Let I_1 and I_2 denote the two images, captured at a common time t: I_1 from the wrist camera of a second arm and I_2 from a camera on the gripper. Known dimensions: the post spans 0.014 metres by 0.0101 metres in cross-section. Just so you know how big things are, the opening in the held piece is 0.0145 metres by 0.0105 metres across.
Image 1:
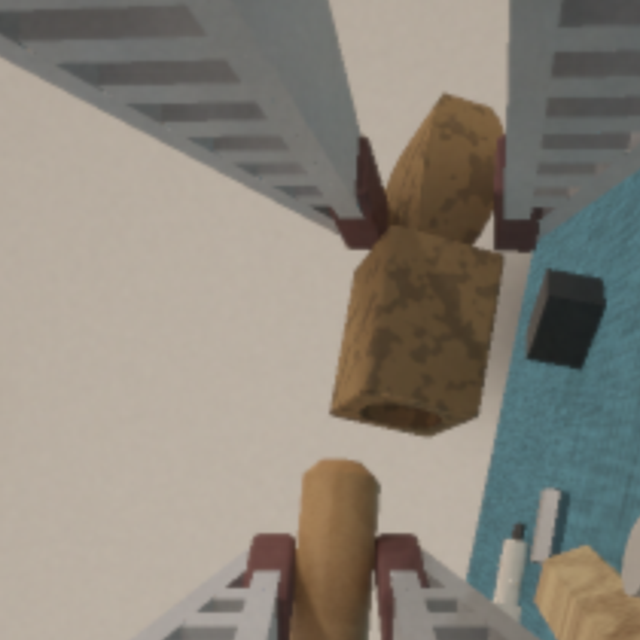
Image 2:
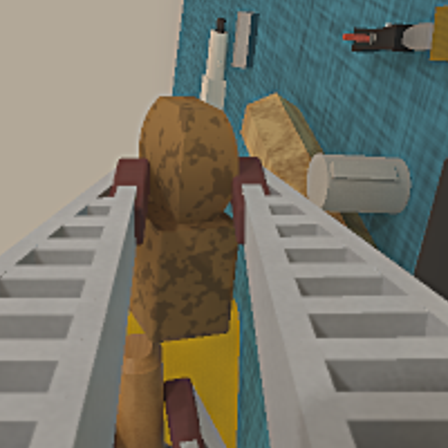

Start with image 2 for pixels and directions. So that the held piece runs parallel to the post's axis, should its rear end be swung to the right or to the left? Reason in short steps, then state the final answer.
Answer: Leading end at [172, 313]
30 mm back along its center line: [185, 165]
If it were straight, that would be at [169, 164]
The difference has a component of 15.1 px to the right
At about 5.45 px/mm, that's 15.1 / 5.45 = 2.8 mm
Its rear end leans asin(2.8 / 30) = 5° that way, so its leading end points to the left
Answer: left
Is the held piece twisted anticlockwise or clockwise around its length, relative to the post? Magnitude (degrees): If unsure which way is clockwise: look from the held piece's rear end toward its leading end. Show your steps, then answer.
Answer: Across its leading end, its midline runs from [133, 318] to [209, 308]
Matched to the post, that would run from [131, 310] to [212, 316]
So it's rolled about 23° anticlockwise
Answer: anticlockwise, 23 degrees
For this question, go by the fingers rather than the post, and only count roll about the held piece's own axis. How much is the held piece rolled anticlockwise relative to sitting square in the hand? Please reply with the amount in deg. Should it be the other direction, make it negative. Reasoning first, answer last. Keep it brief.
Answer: Across its leading end, its midline runs from [133, 318] to [209, 308]
Square in the fingers, that would run from [131, 310] to [212, 316]
So it's rolled about 23° anticlockwise
Answer: 23
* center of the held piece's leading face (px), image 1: [399, 416]
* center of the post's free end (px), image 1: [343, 465]
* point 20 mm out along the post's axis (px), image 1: [355, 323]
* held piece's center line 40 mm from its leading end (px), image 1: [447, 134]
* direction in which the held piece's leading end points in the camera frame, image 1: [-0.17, 0.98, -0.06]
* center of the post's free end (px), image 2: [136, 345]
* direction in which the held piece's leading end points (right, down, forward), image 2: [-0.08, 0.96, 0.26]
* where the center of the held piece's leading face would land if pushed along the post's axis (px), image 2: [172, 346]
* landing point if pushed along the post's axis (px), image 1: [395, 468]
